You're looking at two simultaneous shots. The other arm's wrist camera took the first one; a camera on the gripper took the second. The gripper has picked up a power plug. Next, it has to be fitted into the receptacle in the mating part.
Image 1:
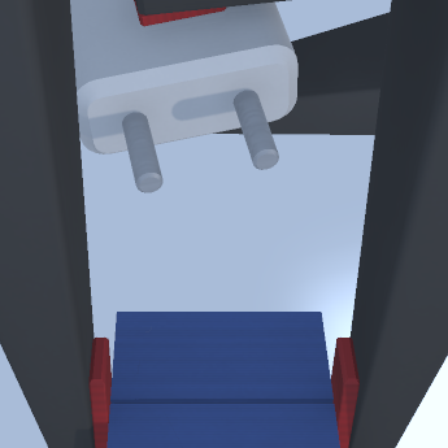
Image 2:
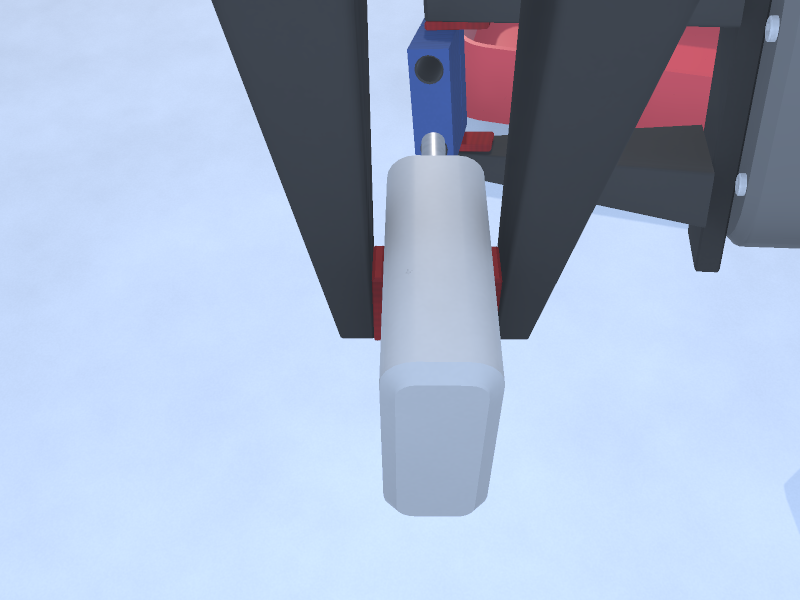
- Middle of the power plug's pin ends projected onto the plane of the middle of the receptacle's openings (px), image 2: [454, 115]
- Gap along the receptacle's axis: 32 mm
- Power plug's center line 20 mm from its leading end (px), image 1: [184, 91]
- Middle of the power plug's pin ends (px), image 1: [208, 173]
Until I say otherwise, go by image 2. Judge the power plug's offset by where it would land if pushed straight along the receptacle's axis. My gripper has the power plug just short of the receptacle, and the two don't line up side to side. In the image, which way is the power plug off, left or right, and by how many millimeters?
Right, 5 mm
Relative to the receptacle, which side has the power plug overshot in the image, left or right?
Right
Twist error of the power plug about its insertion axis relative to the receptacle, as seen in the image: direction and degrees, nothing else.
clockwise 6°
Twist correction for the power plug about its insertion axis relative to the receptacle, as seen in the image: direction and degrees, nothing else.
counterclockwise 6°
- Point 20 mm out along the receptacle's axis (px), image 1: [215, 246]
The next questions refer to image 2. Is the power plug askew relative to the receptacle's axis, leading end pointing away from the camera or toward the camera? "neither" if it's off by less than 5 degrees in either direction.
Toward
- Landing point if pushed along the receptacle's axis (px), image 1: [211, 308]
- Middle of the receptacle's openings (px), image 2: [431, 110]
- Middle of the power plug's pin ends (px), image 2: [431, 181]
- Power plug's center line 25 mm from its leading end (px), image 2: [434, 272]
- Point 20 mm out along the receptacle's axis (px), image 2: [416, 149]
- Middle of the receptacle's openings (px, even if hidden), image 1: [218, 335]
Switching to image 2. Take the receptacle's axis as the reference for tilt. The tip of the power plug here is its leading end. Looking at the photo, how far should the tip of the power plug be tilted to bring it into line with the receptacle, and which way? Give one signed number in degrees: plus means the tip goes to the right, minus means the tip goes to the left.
13°
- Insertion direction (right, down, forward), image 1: [0.00, 0.73, -0.68]
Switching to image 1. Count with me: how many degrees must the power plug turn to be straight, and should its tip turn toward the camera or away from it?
10 degrees, toward the camera.
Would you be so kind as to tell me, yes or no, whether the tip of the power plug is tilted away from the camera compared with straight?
Yes
